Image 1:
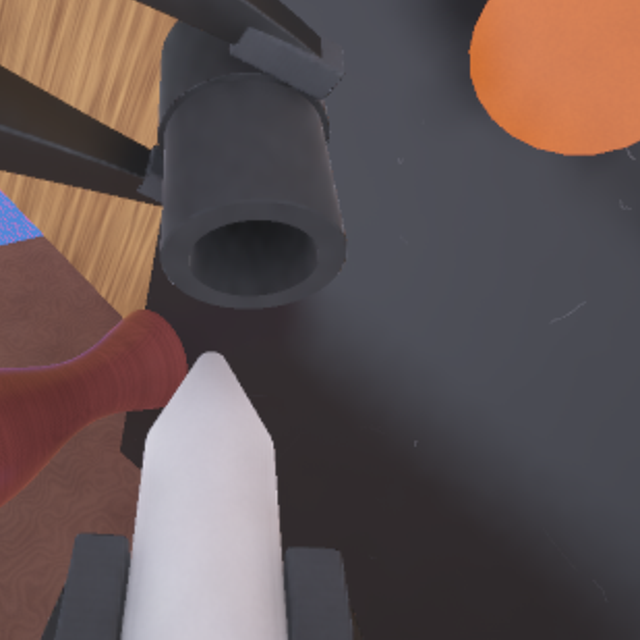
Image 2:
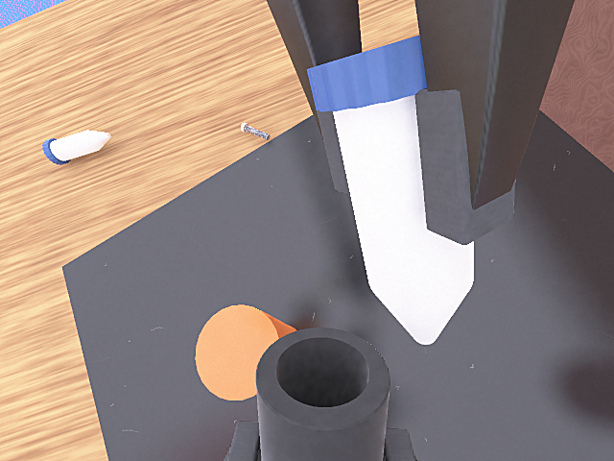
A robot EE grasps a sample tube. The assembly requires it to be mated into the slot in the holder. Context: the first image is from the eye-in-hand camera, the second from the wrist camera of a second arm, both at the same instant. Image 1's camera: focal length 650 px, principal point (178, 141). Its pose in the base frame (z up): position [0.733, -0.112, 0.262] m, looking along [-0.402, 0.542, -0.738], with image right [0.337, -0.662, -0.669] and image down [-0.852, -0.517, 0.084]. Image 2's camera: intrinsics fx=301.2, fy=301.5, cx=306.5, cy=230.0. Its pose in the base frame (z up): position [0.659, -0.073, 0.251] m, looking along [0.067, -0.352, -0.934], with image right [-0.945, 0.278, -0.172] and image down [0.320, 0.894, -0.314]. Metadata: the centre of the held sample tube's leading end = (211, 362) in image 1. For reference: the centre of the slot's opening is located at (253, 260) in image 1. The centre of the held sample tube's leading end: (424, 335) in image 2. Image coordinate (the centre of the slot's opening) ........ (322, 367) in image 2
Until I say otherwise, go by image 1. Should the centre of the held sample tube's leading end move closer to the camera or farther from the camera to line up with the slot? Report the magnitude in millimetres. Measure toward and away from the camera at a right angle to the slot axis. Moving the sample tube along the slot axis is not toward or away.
Closer, 25.5 mm
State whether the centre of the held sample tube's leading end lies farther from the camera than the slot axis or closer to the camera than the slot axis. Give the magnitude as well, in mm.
Farther, 25.5 mm
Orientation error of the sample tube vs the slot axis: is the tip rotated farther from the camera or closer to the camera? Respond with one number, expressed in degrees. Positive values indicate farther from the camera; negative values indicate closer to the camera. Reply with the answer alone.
17
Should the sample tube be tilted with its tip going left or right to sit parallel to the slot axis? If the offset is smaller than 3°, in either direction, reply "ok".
ok
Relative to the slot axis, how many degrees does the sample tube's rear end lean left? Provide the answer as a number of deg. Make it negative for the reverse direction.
2
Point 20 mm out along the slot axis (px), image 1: (262, 366)
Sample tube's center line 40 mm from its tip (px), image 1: (206, 569)
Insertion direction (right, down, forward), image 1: [0.01, -0.71, 0.71]
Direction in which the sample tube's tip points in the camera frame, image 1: [0.07, -0.46, 0.88]
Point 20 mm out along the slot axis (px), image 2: (323, 297)
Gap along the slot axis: 6.4 mm
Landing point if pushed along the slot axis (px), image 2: (421, 356)
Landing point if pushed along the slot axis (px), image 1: (210, 333)
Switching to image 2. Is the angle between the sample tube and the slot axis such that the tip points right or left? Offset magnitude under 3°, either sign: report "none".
Right
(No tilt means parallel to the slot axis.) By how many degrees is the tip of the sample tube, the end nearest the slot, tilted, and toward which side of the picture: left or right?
12° to the right
